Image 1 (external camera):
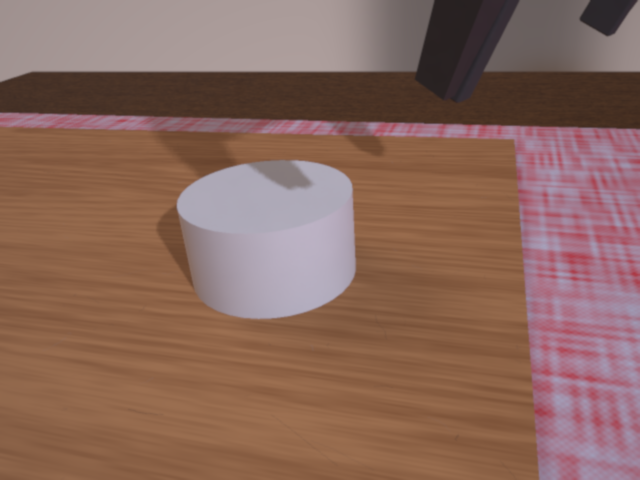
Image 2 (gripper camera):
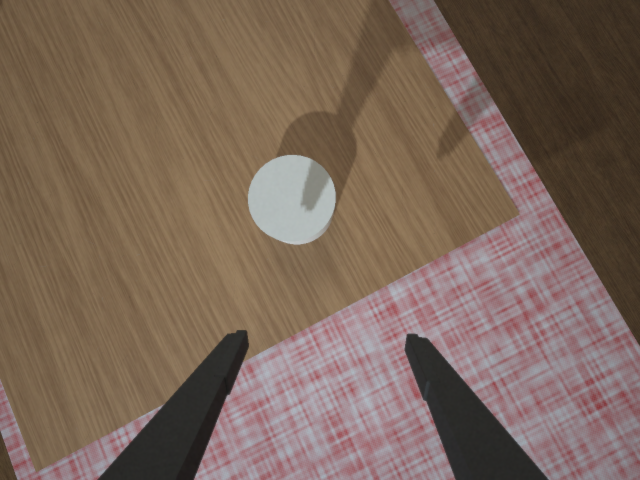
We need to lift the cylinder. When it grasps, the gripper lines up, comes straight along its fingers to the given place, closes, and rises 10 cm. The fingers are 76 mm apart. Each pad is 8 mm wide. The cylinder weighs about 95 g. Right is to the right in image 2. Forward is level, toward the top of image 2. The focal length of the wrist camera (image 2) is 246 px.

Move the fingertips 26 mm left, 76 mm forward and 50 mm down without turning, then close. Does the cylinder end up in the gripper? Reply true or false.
false
